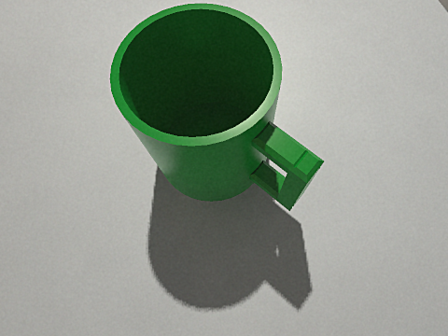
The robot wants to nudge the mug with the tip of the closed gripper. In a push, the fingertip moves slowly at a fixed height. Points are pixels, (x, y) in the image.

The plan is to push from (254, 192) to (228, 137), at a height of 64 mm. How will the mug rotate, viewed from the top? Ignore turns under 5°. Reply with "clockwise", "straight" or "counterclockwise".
straight
